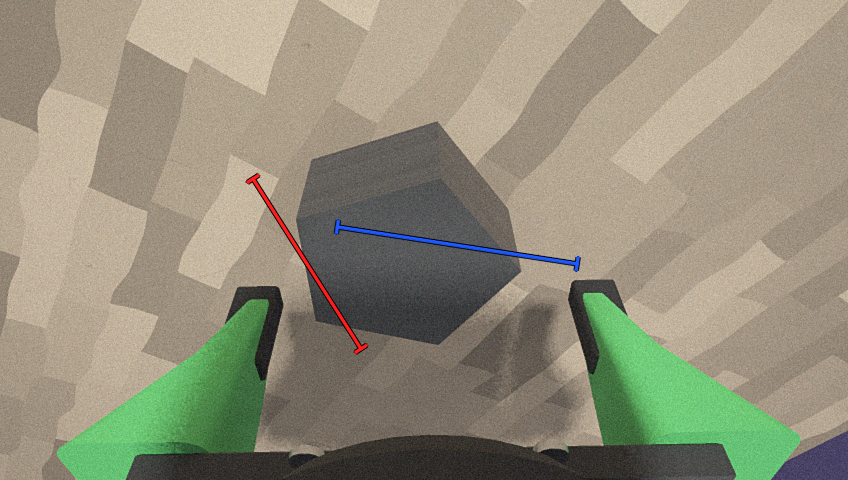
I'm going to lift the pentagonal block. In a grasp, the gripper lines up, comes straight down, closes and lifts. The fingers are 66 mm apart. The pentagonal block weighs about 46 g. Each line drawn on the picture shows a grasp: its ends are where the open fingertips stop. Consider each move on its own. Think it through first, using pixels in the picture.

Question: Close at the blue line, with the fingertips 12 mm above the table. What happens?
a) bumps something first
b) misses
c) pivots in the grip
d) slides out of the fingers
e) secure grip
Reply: Open fingertips: [337, 226] and [577, 263]
Way in: a finger hits the pentagonal block at [328, 267].
Answer: a

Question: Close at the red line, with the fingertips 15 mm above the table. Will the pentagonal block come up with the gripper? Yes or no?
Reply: Open fingertips: [253, 178] and [361, 348]
Way in: clear.
The fingers overlap it by 10 mm from their tips.
They meet a corner or a slope.
That's too steep for friction to hold.
Answer: No
